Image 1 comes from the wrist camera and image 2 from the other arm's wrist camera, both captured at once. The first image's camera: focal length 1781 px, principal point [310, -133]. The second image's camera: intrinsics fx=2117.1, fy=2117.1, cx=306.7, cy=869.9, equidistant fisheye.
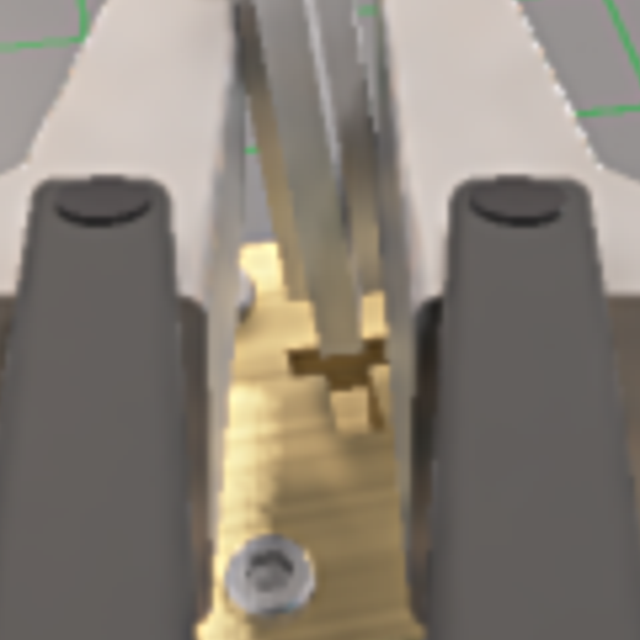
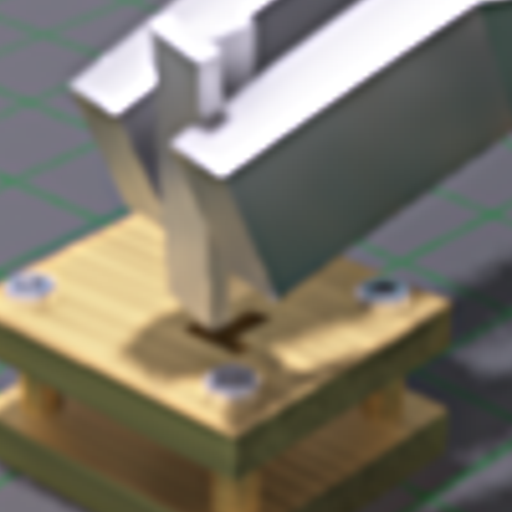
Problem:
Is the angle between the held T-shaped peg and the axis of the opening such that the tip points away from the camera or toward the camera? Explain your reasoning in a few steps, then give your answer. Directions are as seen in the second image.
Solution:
If it were straight, the held T-shaped peg would be seen about 60° from end-on
It's seen about 50° from end-on
Its upper end leans 60 - 50 = 10° toward the camera, so its tip points away from the camera
Final answer: away
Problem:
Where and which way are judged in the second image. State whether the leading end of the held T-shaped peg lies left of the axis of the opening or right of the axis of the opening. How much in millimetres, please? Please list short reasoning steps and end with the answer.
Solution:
Tip at [219, 295], opening at [235, 328]
Gap along the axis ≈ 5.4 mm
Pushed straight in, it lands at [221, 338]
Its miss has a component of 14.8 px left
Scale that way ≈ 9.09 px/mm
Offset = 14.8 / 9.09 = 1.6 mm
Final answer: left, 1.6 mm
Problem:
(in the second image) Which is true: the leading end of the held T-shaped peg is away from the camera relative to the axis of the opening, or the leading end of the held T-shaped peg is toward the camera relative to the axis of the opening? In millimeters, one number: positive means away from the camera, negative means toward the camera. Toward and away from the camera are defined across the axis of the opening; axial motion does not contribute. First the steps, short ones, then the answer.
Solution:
The second image: tip at [219, 295], opening at [235, 328]
The first image: tip at [341, 313], opening at [351, 386]
Let g be the gap along the axis, d the offset away from the second image's camera, and s the offset to the right in the second image
s ≈ -1.6 mm
In the second image it looks 3.6 mm out along the axis: 0.85 g + 0.52 d = 3.6
In the first image it looks -0.8 mm across the axis (right is positive): 0.84 d - 0.54 s = -0.8
Solving: g = 5.4 mm, d = -2.0 mm
Final answer: -2.0
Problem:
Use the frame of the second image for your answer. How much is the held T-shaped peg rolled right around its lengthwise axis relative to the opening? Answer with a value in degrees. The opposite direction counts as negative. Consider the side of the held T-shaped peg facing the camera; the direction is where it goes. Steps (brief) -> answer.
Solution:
Across its tip, its midline runs from [188, 311] to [250, 281]
Matched to the opening, that would run from [193, 314] to [245, 277]
So it's rolled about 11° left
Final answer: -11
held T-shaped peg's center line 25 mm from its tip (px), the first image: [294, 45]
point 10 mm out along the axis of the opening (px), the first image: [353, 299]
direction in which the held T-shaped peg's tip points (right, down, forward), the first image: [0.13, 0.85, 0.51]
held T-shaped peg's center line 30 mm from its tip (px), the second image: [210, 67]
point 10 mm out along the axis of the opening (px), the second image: [233, 249]
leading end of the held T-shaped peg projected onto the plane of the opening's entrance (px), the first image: [341, 359]
